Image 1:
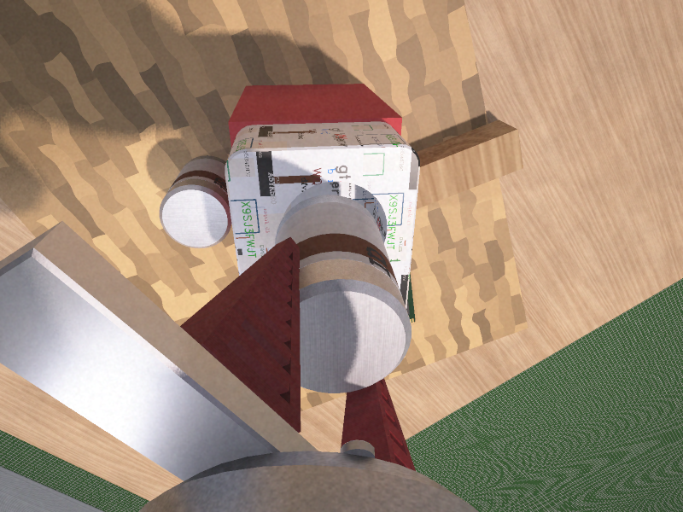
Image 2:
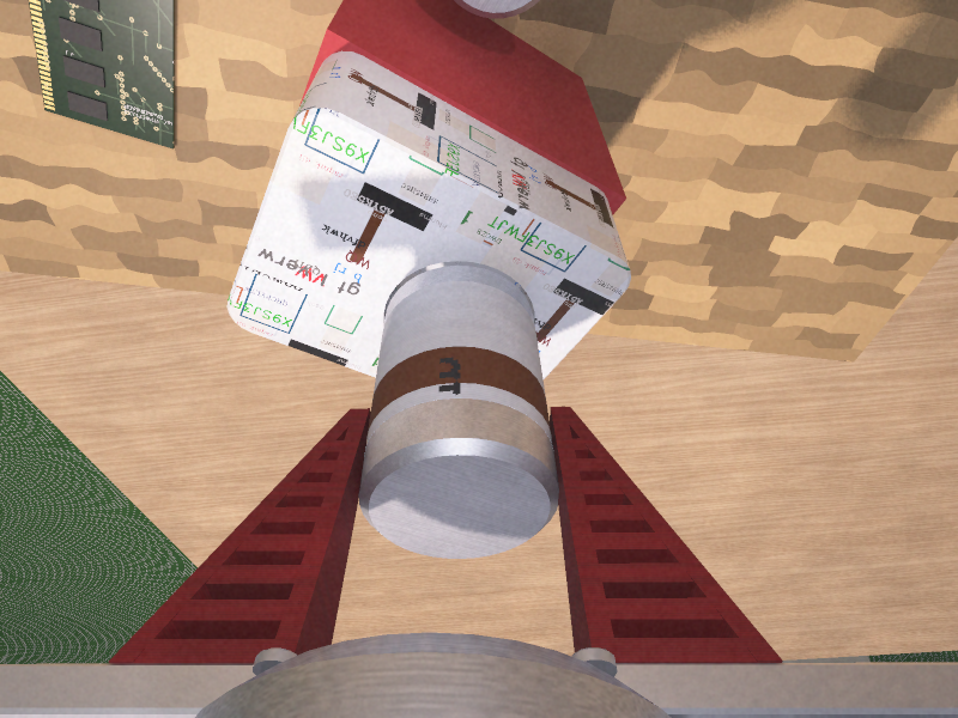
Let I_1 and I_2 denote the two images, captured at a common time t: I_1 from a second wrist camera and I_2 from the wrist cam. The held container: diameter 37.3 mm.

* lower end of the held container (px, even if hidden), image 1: (327, 240)
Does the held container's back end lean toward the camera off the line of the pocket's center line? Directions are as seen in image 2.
yes
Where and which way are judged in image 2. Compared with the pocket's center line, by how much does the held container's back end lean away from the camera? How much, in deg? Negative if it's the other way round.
-2.2
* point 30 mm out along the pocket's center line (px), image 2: (457, 411)
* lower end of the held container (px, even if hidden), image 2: (459, 323)
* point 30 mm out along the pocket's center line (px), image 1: (345, 276)
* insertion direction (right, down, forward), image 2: [-0.01, -0.70, 0.71]
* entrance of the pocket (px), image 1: (334, 232)
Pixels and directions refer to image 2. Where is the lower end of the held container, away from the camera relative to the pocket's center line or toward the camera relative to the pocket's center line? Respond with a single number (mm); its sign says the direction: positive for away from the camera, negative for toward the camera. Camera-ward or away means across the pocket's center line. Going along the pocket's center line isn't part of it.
-3
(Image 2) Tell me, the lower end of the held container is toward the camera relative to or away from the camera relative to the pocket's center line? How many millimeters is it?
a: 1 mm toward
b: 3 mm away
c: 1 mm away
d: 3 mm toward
d
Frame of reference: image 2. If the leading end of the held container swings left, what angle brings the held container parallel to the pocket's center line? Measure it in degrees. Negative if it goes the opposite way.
-0.8
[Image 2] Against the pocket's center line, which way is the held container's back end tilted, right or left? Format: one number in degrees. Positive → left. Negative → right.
-0.8
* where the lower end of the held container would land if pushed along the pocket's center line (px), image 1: (326, 236)
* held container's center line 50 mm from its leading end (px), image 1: (337, 331)
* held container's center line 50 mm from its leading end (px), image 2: (459, 487)
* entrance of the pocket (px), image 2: (459, 323)
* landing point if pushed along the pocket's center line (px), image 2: (459, 314)
